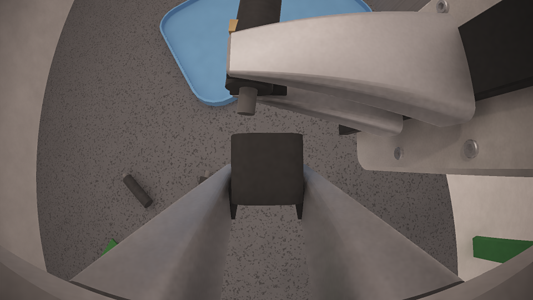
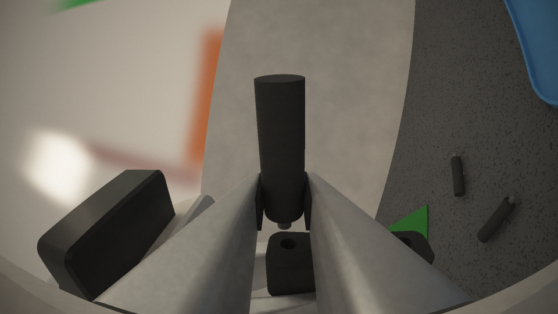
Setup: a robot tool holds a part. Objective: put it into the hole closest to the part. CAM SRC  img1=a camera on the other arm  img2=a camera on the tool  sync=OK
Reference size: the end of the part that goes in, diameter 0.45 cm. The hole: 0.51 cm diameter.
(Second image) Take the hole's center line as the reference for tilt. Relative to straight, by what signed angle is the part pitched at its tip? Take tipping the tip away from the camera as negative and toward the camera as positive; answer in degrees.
-6°

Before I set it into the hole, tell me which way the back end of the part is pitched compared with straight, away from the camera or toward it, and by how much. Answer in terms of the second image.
Toward the camera by 6°

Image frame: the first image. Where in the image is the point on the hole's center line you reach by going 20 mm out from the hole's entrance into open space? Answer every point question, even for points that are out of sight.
(257, 61)

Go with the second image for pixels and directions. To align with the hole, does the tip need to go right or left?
Right

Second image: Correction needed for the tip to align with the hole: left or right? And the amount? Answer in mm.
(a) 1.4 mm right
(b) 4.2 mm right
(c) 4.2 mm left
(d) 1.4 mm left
a

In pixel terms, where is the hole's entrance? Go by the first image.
(257, 135)

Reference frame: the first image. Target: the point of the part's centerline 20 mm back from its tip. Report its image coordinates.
(254, 41)

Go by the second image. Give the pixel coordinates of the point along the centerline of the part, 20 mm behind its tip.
(282, 171)

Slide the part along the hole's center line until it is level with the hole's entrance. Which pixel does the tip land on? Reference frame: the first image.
(245, 135)

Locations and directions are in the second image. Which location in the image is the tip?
(284, 225)

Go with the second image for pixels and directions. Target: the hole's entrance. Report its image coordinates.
(288, 243)

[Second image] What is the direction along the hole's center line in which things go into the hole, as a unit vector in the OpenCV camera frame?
[0.01, 0.93, 0.37]

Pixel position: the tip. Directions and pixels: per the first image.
(245, 114)

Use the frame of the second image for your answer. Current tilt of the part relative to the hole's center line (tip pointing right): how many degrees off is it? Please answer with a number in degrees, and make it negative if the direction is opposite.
1

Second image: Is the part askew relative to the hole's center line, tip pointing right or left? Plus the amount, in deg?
1 degree right

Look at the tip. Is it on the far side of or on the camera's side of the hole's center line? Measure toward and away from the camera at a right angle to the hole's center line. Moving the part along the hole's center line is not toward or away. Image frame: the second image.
Far side

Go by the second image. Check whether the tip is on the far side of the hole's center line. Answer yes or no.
Yes

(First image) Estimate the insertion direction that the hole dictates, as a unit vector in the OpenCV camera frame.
[0.01, 1.00, -0.05]

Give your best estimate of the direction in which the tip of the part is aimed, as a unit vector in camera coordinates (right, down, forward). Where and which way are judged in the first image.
[-0.10, 0.99, -0.04]

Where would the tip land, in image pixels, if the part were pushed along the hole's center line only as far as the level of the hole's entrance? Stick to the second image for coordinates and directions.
(284, 237)

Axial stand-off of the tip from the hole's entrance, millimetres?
5.2 mm

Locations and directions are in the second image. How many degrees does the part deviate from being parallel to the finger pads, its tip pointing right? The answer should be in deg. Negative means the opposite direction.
1

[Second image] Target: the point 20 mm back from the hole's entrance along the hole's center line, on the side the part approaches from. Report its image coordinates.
(289, 189)
